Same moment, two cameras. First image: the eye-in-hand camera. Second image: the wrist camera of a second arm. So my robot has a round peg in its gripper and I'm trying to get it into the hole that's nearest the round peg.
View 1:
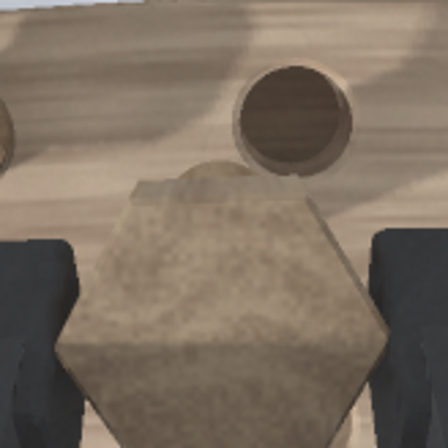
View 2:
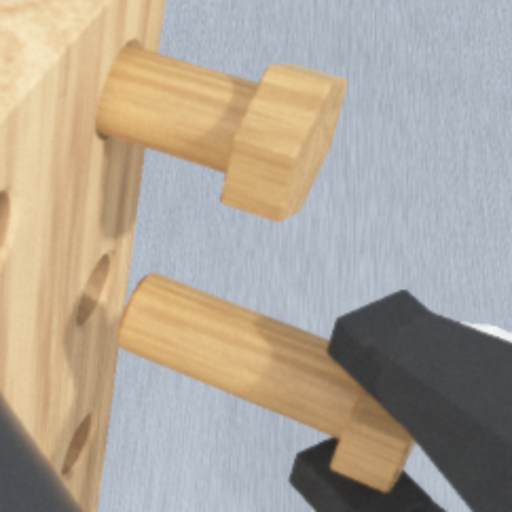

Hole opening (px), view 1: (296, 123)
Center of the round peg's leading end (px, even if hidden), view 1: (220, 219)
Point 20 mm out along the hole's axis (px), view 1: (305, 136)
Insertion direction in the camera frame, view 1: [-0.01, -0.32, 0.95]
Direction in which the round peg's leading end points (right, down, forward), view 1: [-0.04, -0.32, 0.95]
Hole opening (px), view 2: (96, 291)
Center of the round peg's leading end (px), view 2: (133, 308)
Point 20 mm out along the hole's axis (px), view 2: (191, 327)
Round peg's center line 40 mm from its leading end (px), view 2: (346, 394)
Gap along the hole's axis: 12 mm
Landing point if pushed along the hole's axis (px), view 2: (74, 286)
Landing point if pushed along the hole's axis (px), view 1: (221, 204)
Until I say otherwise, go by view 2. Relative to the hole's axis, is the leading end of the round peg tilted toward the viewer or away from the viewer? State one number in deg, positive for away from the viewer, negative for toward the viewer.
-1
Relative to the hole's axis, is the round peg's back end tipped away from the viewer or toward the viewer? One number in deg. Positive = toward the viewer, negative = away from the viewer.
-1
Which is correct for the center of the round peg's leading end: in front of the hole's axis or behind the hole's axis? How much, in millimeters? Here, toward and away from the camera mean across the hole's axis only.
In front, 15 mm
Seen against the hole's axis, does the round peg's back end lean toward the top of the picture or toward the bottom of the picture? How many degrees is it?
Down, 1°
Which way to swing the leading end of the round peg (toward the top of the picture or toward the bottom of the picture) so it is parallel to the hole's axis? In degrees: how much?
Down, 1°
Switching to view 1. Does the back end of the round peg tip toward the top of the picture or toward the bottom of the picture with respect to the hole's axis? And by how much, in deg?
0°
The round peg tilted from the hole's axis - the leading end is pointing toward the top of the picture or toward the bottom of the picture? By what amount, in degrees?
0°
